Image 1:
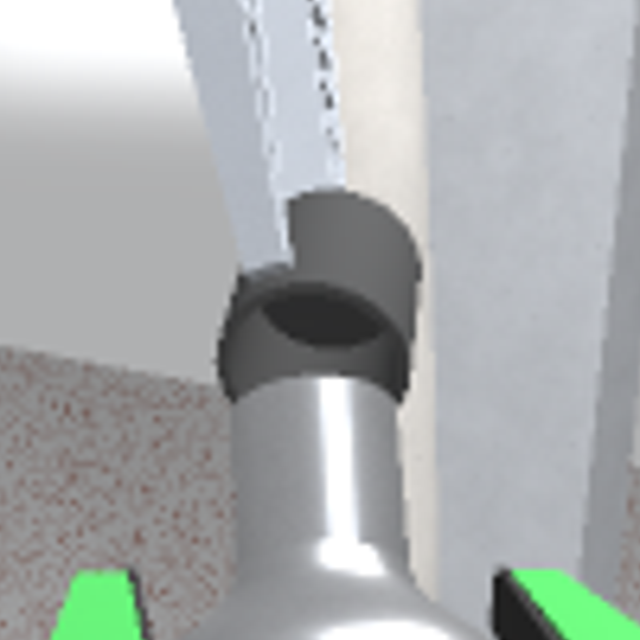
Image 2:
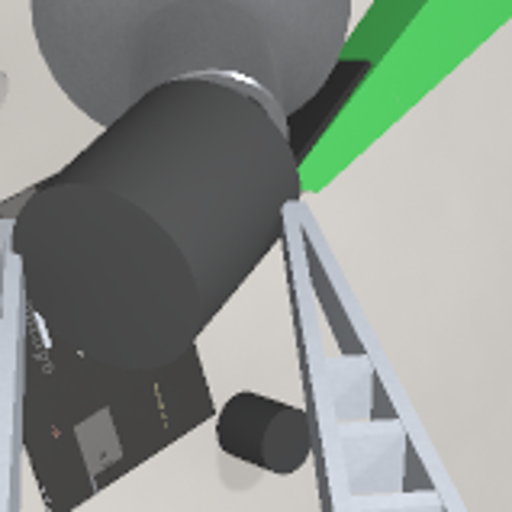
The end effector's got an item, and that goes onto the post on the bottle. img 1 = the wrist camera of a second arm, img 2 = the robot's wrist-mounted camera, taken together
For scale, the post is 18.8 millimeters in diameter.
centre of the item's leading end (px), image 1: (311, 368)
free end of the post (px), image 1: (312, 412)
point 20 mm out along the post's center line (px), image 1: (304, 264)
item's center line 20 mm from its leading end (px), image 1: (328, 285)
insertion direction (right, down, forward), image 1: [-0.02, 0.88, -0.48]
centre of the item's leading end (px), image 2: (212, 165)
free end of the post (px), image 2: (209, 141)
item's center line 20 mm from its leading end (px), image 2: (125, 256)
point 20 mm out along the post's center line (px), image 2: (221, 236)
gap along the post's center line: 5.8 mm
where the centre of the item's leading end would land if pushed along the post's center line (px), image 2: (209, 140)
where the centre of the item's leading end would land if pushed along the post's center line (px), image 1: (314, 412)
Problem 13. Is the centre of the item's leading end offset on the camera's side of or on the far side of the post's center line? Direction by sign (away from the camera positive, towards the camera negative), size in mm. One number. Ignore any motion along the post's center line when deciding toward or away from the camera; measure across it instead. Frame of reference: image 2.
-0.2
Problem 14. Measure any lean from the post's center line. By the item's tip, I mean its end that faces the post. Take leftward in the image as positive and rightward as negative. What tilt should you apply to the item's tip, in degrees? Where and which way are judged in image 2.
31°
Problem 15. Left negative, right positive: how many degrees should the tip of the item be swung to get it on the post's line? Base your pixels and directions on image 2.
-31°
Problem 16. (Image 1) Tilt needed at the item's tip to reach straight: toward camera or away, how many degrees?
Away, 30°
